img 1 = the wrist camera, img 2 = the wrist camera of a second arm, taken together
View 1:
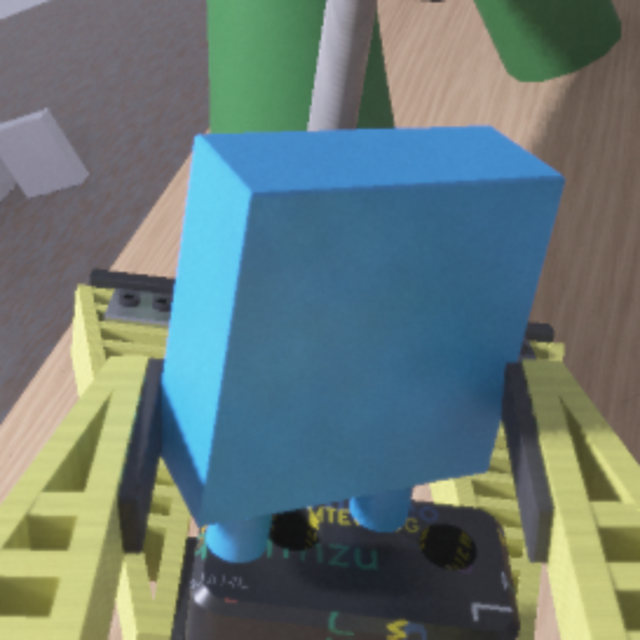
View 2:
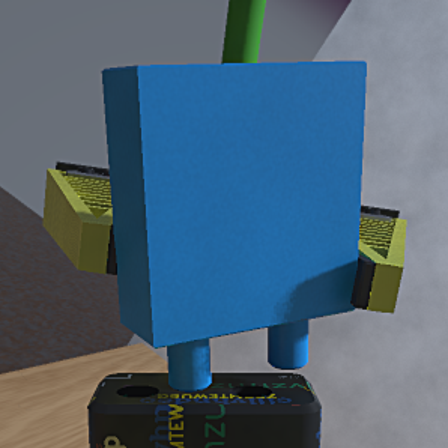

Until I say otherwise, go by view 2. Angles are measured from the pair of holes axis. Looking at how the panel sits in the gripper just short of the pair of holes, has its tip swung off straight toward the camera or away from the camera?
Its tip has swung 6° away from the camera.

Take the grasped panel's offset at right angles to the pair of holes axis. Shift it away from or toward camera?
Toward

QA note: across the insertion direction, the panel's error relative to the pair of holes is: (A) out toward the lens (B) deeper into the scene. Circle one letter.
B

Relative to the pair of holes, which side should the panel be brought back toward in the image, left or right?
Left

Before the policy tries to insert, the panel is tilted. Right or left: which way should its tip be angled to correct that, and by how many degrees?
Left, 2 degrees

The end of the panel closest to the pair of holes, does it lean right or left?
It leans right.

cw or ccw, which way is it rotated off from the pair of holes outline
ccw

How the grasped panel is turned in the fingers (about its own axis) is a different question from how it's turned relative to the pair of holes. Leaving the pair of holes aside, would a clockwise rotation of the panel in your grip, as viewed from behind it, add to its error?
No

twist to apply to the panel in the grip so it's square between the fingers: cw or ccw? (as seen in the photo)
cw
